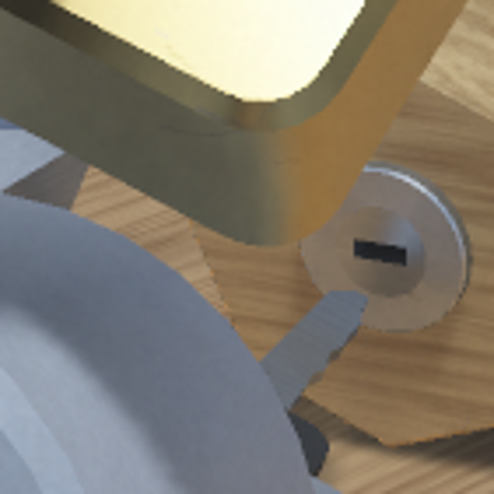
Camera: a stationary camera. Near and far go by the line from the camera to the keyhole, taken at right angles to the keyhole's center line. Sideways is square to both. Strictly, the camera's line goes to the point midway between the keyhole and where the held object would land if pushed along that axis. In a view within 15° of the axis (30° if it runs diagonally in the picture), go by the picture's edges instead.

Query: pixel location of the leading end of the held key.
(359, 300)
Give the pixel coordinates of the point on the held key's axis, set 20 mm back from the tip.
(294, 369)
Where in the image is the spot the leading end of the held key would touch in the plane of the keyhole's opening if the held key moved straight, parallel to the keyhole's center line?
(379, 279)
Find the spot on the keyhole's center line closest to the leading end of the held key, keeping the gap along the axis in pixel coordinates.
(360, 273)
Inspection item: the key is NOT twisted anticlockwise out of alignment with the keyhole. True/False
True
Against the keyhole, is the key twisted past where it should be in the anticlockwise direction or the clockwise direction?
clockwise
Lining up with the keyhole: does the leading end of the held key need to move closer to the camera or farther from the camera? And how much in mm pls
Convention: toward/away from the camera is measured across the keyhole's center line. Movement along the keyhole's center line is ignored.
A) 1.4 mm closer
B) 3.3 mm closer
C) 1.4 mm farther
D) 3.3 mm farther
B
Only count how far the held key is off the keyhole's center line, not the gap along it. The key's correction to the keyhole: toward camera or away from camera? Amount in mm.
Toward camera, 3.3 mm.
